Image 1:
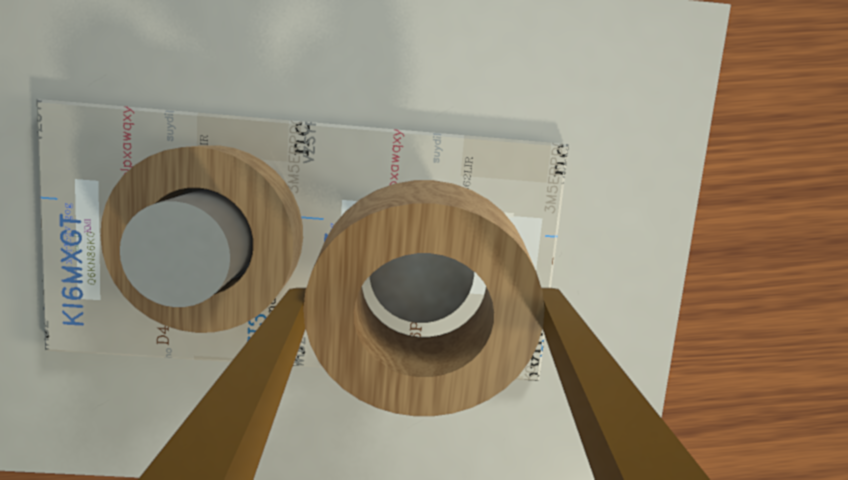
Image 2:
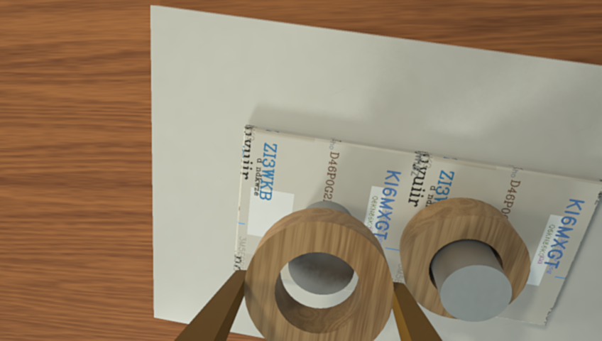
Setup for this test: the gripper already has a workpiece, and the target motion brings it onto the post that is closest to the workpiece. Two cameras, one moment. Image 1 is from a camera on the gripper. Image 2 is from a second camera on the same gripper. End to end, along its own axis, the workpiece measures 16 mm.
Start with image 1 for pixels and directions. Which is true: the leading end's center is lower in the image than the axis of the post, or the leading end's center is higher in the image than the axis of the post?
lower

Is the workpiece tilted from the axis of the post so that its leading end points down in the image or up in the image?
up

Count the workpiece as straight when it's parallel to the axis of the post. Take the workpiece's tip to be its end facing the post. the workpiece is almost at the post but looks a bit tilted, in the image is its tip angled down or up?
its tip is angled up.

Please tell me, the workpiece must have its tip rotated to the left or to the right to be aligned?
To the left.

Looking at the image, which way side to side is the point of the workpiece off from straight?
Right
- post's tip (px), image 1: (422, 272)
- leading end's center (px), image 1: (423, 282)
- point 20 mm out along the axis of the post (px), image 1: (426, 297)
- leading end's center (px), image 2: (319, 272)
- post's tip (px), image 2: (320, 267)
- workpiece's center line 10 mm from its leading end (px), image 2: (318, 284)
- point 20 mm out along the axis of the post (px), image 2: (316, 303)
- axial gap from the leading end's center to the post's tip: 4.5 mm
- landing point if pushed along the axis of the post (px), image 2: (320, 264)
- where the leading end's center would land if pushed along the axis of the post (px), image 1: (423, 277)
